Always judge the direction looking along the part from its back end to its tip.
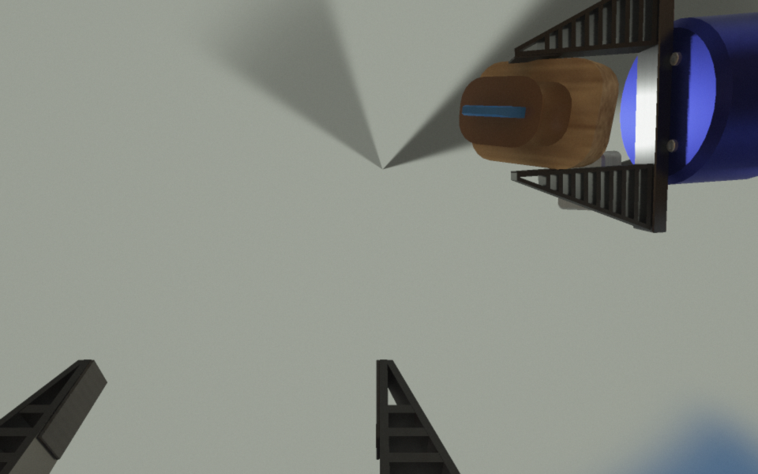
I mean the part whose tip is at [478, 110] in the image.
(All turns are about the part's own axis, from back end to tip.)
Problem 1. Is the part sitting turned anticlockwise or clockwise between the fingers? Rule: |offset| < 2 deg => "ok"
Anticlockwise

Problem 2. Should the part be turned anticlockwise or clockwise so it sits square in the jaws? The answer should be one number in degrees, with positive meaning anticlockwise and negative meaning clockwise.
-10
